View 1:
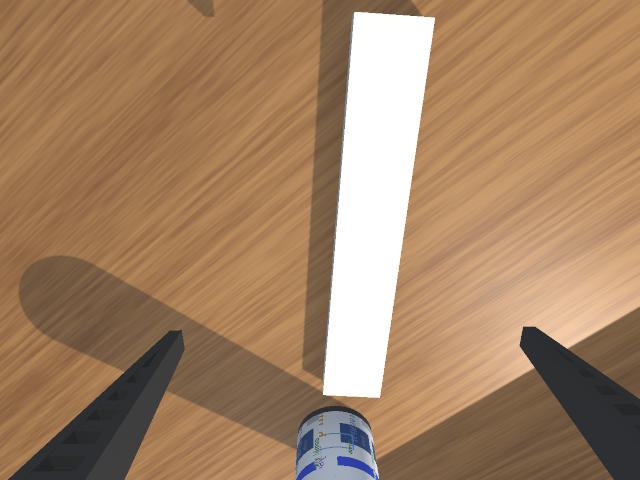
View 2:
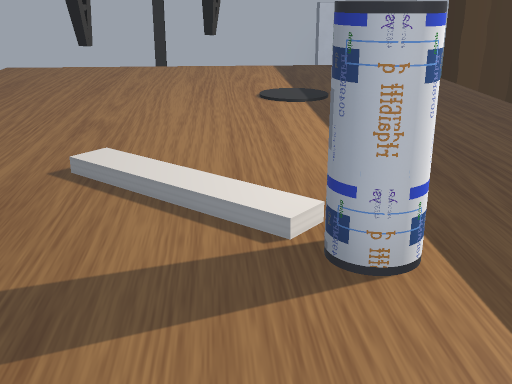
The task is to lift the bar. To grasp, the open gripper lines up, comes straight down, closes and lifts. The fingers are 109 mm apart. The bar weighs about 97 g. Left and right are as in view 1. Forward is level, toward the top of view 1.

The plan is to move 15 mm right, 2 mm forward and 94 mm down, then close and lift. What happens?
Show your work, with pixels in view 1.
Open fingertips: (266, 235) and (467, 233)
Their height above the table: 16 mm
Way in: clear.
Between the pads: nothing. They close 2 mm short of it.
Answer: The fingers miss it, and close on air.
